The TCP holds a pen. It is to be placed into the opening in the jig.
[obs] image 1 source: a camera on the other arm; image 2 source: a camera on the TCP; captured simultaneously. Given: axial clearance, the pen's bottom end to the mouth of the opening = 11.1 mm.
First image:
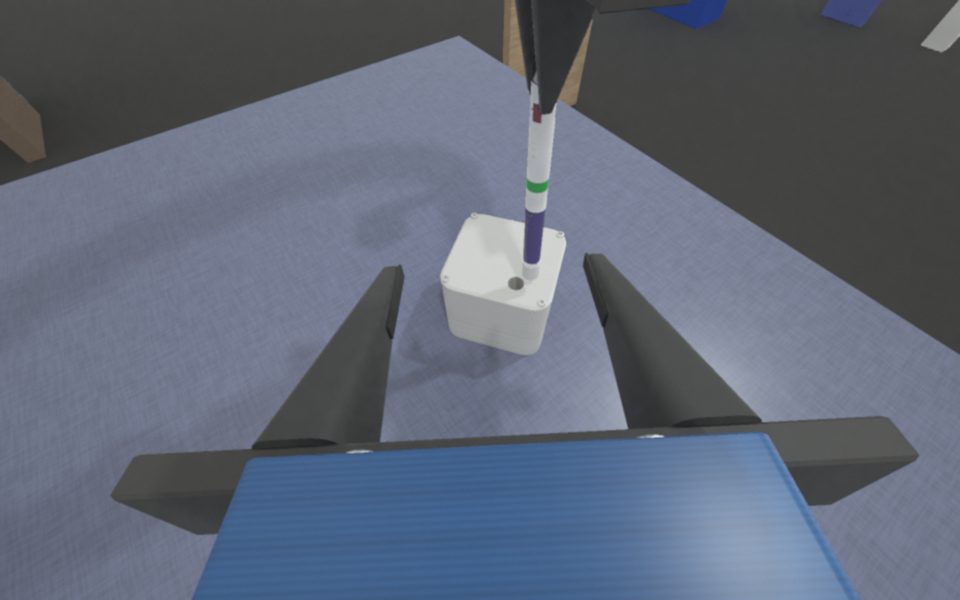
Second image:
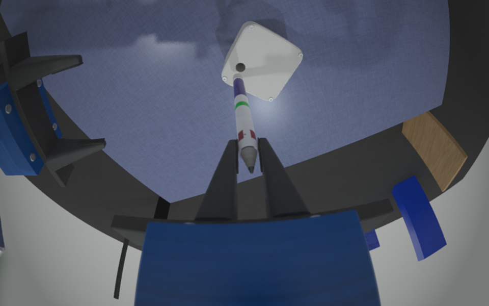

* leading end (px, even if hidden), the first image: (530,274)
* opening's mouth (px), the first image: (515,283)
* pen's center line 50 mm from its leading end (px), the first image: (535,209)
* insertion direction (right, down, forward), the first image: [0.00, 0.56, 0.83]
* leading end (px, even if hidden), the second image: (237,77)
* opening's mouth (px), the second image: (240,67)
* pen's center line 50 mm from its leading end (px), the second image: (240,98)
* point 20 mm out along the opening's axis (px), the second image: (240,73)
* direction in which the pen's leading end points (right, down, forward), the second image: [-0.08, -0.69, 0.72]
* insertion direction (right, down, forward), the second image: [-0.03, -0.71, 0.70]
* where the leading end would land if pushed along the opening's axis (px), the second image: (237,74)
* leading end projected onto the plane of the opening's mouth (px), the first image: (528,285)
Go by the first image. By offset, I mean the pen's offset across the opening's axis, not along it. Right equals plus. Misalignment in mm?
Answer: 8 mm
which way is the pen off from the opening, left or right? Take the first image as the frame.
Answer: right
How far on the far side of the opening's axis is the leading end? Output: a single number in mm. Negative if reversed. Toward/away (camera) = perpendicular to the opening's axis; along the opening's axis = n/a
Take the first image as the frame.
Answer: 0
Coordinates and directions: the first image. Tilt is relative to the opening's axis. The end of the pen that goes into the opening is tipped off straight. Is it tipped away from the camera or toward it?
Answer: toward
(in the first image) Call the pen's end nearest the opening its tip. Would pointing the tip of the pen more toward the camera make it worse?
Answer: Yes
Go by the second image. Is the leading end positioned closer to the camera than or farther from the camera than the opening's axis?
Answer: farther
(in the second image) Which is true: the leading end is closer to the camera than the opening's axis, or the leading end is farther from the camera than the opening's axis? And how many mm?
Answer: farther, 7 mm
